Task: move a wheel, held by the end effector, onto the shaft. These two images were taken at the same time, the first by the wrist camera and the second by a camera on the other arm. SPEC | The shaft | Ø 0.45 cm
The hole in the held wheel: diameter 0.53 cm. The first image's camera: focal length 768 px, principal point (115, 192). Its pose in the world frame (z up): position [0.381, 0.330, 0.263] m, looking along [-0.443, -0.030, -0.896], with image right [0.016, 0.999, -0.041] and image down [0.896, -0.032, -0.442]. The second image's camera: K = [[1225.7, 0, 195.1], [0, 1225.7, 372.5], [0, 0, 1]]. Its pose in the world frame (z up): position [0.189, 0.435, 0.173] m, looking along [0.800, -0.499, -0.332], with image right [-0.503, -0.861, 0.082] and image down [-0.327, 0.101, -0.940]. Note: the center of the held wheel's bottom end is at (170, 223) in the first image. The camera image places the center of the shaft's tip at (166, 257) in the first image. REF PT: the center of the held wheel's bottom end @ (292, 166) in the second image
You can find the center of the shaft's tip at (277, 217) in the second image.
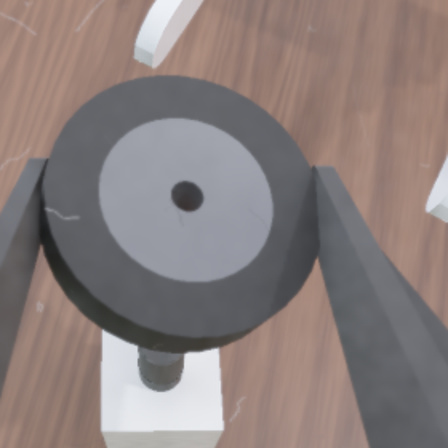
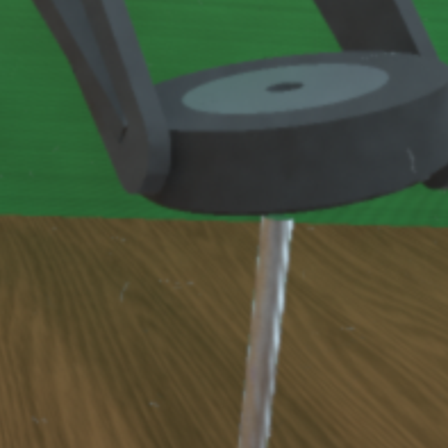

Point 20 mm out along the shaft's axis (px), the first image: (168, 210)
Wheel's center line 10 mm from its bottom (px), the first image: (185, 198)
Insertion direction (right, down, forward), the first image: [0.04, 0.44, 0.90]
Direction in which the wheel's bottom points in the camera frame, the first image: [-0.18, 0.42, 0.89]
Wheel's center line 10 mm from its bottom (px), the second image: (285, 94)
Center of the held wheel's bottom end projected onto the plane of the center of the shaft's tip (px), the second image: (285, 222)
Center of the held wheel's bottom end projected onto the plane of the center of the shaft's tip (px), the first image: (169, 241)
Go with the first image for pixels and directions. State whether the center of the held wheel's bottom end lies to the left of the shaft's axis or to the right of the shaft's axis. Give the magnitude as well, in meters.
Right, 0.0003 m
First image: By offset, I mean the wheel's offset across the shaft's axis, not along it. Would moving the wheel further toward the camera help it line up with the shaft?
Yes
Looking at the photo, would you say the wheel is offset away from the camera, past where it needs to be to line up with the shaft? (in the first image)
Yes
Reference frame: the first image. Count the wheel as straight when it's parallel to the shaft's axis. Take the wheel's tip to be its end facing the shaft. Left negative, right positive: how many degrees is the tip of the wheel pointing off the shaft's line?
-13°
